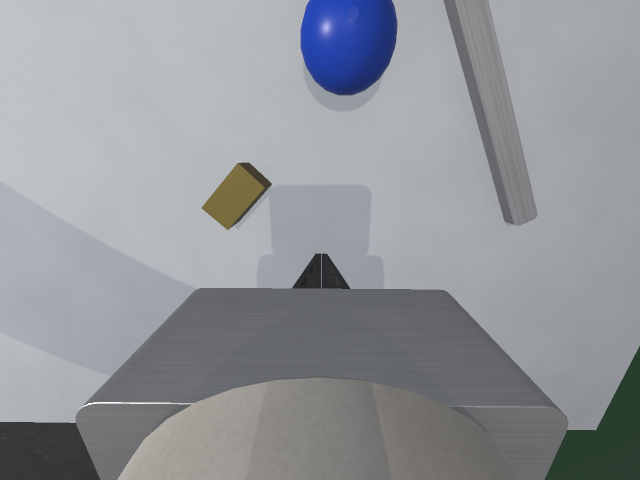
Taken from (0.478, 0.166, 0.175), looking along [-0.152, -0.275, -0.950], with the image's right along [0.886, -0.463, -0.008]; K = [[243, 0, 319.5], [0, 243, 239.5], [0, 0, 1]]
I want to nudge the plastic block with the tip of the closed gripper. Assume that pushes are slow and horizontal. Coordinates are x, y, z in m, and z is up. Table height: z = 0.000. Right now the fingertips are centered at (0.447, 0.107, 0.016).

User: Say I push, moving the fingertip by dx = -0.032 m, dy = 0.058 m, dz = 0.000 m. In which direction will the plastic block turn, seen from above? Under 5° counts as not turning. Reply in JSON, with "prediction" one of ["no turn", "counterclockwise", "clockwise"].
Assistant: {"prediction": "clockwise"}

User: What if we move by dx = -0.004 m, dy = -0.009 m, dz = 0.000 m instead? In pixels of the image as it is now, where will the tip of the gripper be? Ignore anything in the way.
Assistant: (321, 271)

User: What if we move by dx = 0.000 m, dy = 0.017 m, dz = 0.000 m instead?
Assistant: (309, 237)
